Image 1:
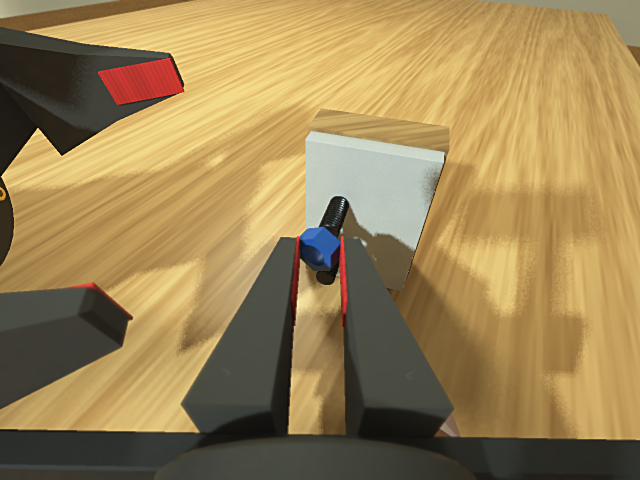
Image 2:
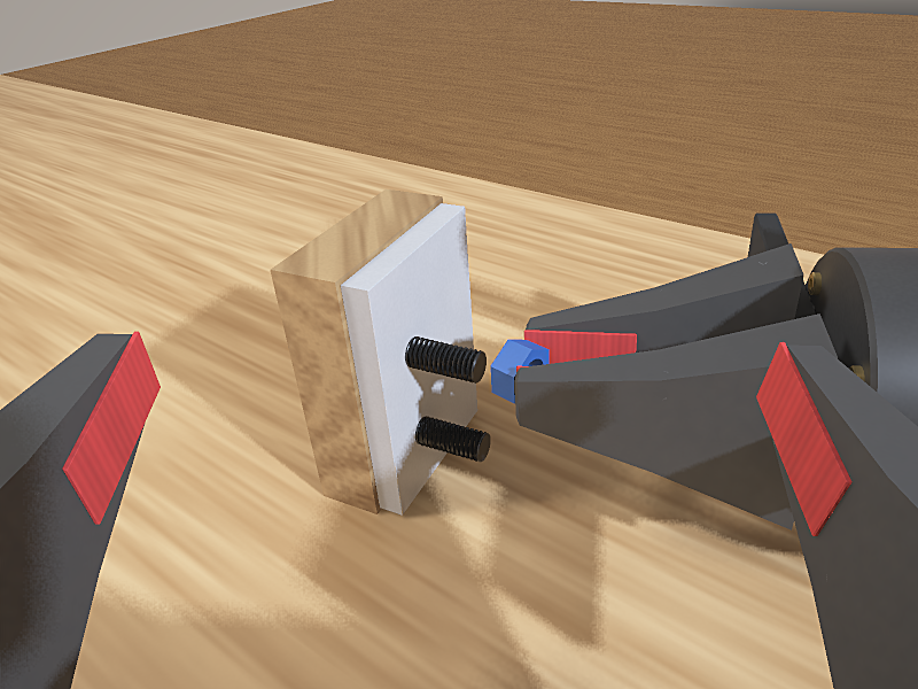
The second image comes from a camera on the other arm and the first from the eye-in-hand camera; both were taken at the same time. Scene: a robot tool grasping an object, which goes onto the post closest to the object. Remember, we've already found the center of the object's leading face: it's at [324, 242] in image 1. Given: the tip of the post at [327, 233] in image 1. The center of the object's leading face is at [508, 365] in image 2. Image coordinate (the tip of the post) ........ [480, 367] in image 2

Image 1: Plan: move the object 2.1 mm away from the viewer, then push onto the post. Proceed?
Not yet. Swing the object's rear end 15° to the right and 5° toward the viewer, pivoting on its leading end. Then make that move, and slide it straight on.
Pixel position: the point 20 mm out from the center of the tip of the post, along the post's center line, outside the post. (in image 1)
[310, 275]
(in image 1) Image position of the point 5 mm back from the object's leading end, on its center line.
[316, 252]
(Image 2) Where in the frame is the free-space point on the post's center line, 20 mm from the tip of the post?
[561, 386]
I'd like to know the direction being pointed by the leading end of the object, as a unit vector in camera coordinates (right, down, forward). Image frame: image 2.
[-0.74, -0.35, 0.57]
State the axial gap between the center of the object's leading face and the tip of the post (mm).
6.9
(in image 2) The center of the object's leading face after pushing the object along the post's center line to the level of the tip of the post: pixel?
[480, 359]
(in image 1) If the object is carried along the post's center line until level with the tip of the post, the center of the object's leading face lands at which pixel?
[329, 229]
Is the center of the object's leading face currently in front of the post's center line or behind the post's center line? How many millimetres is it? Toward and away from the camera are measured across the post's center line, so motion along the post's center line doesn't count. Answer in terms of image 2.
0.8 mm in front
